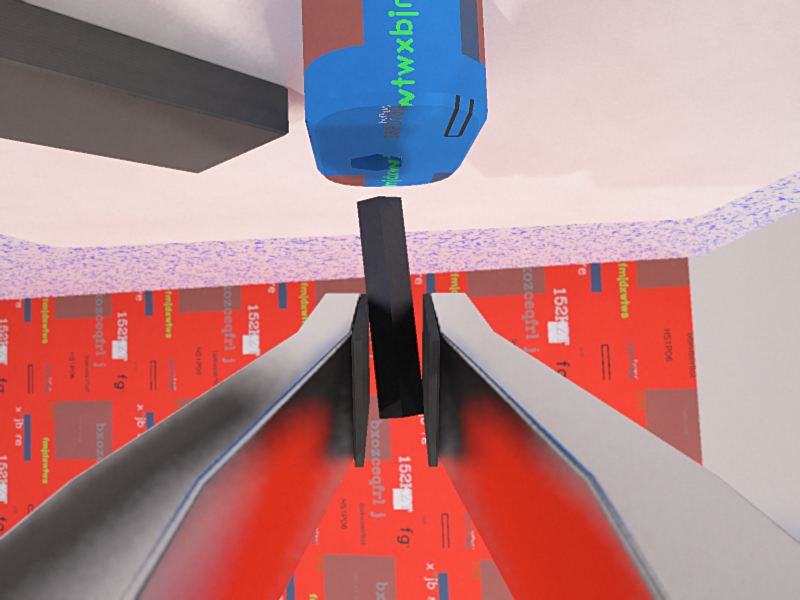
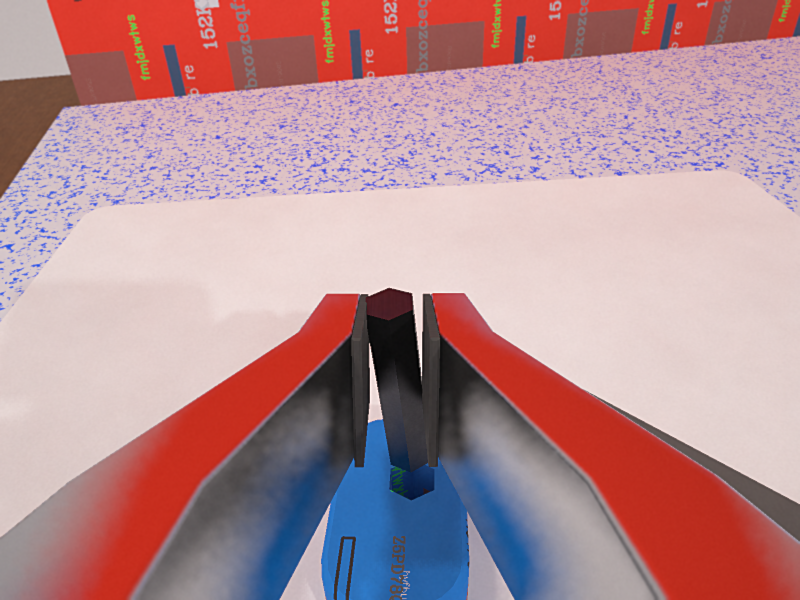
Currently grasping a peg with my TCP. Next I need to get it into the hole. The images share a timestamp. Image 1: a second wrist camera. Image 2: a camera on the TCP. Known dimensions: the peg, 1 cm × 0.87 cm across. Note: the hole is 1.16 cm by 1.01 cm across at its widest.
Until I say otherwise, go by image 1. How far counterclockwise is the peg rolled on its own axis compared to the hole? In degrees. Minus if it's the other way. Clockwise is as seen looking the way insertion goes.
+3

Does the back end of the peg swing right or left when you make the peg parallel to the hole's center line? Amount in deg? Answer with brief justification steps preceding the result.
Tip at [379, 202]
30 mm back along its center line: [395, 355]
If it were straight, that would be at [385, 355]
The difference has a component of 10.8 px right
At about 5.2 px/mm, that's 10.8 / 5.2 = 2.1 mm
Its back end leans asin(2.1 / 30) = 4° that way, so its tip points left
Answer: Left, 4°

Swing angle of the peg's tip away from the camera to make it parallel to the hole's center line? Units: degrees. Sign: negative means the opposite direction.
-1

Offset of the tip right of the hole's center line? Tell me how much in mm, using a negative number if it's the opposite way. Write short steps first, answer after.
Tip at [379, 202], hole at [376, 162]
Gap along the axis ≈ 7.7 mm
Pushed straight in, it lands at [377, 163]
Its miss has a component of 1.0 px right
Scale that way ≈ 5.1 px/mm
Offset = 1.0 / 5.1 = 0.2 mm
Answer: +0.2

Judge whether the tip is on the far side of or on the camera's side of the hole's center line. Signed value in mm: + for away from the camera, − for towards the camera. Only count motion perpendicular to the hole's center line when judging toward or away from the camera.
+0.6
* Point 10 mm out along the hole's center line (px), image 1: [378, 213]
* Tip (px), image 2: [410, 454]
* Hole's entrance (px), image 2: [412, 479]
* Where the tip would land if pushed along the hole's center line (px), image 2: [411, 477]
